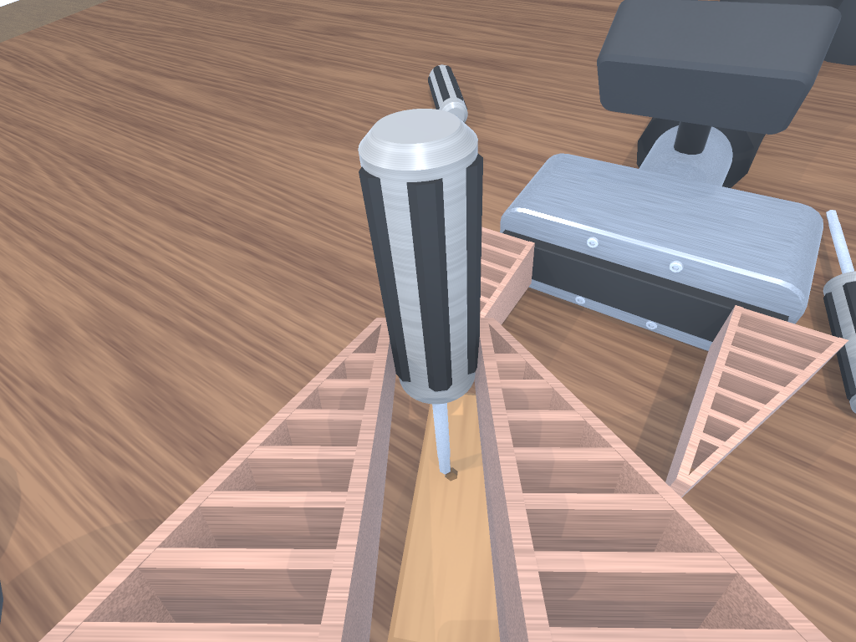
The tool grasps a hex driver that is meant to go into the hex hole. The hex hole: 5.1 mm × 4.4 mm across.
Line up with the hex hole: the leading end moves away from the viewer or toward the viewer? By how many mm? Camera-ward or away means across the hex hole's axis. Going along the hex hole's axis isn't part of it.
2.0 mm toward

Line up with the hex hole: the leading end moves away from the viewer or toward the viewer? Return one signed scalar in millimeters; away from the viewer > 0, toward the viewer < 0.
-2.0

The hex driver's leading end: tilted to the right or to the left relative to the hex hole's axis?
Left

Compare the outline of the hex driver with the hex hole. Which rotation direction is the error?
Counterclockwise

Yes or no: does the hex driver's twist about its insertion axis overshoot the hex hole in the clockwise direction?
No

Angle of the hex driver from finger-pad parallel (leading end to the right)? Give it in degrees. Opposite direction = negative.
3.2

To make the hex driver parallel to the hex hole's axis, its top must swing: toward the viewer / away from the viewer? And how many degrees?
7.1 deg toward
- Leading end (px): x=445, y=469
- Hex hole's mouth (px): x=451, y=474
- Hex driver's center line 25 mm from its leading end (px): x=442, y=432
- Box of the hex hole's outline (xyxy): [444, 467, 457, 480]
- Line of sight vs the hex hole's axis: 19.3 deg
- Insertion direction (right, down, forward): [0.09, 0.61, 0.79]
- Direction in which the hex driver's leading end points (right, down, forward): [0.07, 0.71, 0.70]
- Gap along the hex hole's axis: 0.4 mm
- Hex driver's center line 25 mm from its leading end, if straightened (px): x=440, y=441
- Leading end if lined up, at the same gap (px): x=451, y=473
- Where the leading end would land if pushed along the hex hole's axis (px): x=445, y=469
